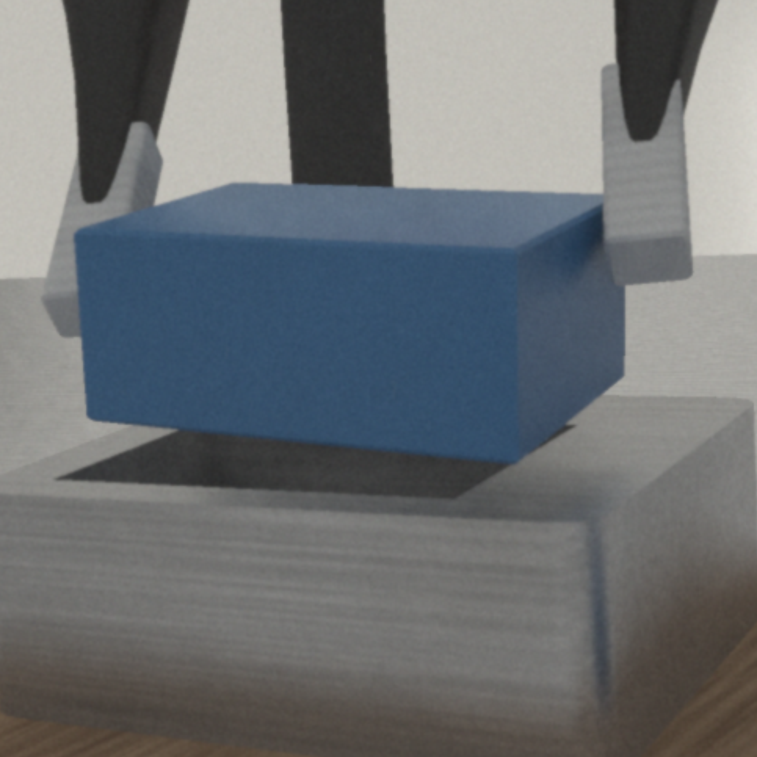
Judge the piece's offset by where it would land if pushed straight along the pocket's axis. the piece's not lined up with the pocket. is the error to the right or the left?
to the right
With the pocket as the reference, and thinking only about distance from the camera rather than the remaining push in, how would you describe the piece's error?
Closer to the camera than the target
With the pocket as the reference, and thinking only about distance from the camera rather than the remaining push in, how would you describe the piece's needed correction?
Further from the camera
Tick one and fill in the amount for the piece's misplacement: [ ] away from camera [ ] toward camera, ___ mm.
Toward camera, 8.4 mm
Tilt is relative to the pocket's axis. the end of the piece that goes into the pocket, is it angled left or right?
left
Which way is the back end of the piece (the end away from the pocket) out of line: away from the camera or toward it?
Toward it
